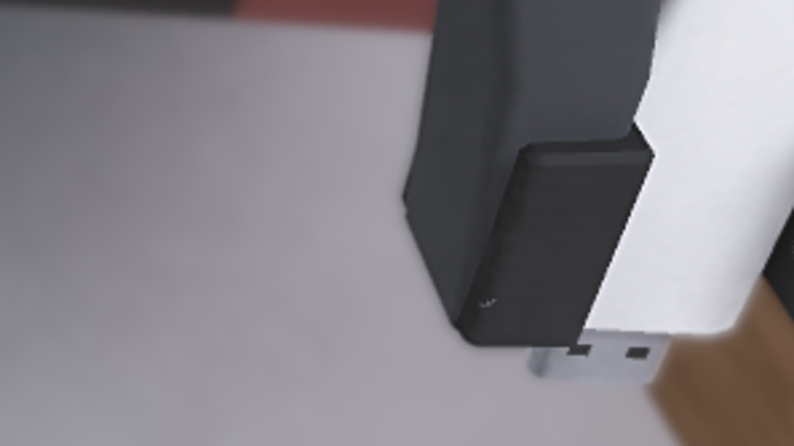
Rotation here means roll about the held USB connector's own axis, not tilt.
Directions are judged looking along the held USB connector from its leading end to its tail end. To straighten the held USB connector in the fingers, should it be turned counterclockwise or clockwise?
clockwise
